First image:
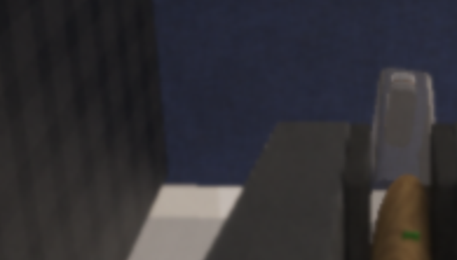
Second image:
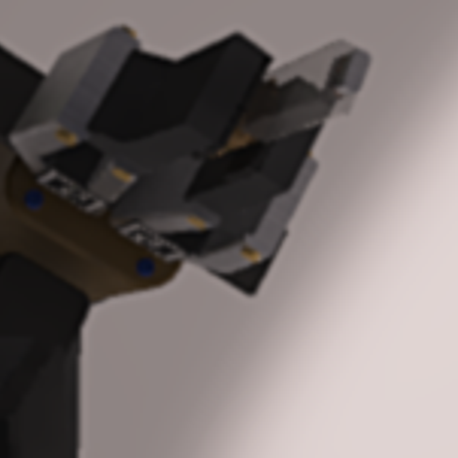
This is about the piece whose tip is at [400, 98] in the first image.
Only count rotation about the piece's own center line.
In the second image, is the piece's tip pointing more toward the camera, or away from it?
toward
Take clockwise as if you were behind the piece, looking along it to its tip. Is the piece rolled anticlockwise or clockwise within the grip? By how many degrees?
8° clockwise
